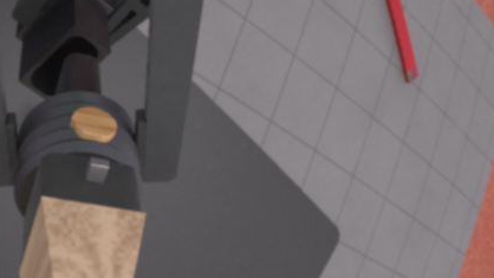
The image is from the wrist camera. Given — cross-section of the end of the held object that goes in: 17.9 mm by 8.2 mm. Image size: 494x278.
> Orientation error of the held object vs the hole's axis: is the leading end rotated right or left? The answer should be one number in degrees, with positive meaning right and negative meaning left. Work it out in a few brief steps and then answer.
Leading end at (75, 84)
50 mm back along its center line: (79, 248)
If it were straight, that would be at (79, 248)
The difference has a component of 0.2 px left
At about 5.7 px/mm, that's 0.2 / 5.7 = 0.0 mm
Its rear end leans asin(0.0 / 50) = 0° that way
=> 0
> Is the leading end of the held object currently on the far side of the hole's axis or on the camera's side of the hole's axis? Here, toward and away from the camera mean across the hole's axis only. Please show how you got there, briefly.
Leading end at (75, 84), hole at (64, 67)
Gap along the axis ≈ 10.5 mm
Pushed straight in, it lands at (74, 60)
Its miss has a component of 6.6 px towards the camera
Scale that way ≈ 3.37 px/mm
Offset = 6.6 / 3.37 = 2.0 mm
=> Camera's side
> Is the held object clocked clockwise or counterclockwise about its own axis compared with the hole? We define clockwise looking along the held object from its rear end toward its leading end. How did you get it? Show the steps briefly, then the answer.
Across its leading end, its midline runs from (58, 81) to (91, 87)
Matched to the hole, that would run from (62, 75) to (87, 93)
So it's rolled about 28° counterclockwise
=> Counterclockwise
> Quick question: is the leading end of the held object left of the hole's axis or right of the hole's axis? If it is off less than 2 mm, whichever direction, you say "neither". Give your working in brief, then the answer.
Leading end at (75, 84), hole at (64, 67)
Gap along the axis ≈ 10.5 mm
Pushed straight in, it lands at (74, 60)
Its miss has a component of 10.4 px right
Scale that way ≈ 4.02 px/mm
Offset = 10.4 / 4.02 = 2.6 mm
=> Right
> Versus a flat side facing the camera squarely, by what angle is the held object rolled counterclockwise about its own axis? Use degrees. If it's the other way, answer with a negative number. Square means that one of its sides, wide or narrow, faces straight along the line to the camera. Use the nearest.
-15
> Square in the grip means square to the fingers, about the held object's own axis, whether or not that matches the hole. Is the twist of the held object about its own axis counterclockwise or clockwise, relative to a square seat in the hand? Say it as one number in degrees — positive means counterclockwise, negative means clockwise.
-15
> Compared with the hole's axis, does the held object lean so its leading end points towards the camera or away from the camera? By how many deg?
0°
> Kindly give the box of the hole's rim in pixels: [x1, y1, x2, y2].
[30, 36, 98, 95]
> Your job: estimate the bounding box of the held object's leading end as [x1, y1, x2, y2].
[53, 53, 97, 113]
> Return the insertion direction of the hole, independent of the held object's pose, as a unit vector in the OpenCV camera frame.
[-0.03, -0.66, 0.75]
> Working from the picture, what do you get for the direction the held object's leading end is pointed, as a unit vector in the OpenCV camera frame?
[-0.03, -0.66, 0.75]
